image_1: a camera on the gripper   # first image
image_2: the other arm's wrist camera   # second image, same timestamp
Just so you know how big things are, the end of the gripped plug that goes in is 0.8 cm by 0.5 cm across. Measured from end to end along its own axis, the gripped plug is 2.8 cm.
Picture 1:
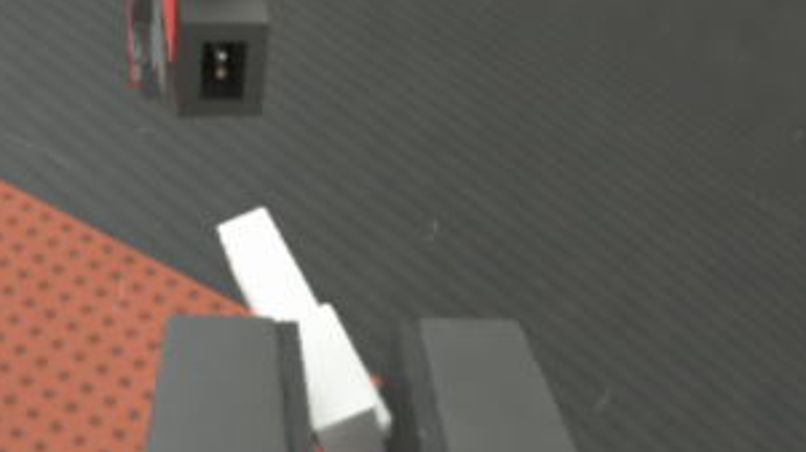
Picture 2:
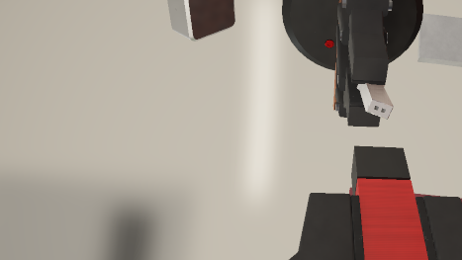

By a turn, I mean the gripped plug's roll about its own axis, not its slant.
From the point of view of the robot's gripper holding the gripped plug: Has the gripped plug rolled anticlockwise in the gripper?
yes
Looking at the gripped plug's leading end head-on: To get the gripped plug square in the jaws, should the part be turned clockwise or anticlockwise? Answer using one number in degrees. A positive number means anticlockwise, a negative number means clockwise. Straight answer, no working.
18
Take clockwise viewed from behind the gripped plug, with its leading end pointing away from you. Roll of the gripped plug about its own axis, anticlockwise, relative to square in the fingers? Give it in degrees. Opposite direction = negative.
18
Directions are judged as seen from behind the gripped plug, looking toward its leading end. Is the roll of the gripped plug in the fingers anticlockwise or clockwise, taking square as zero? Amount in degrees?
anticlockwise, 18 degrees
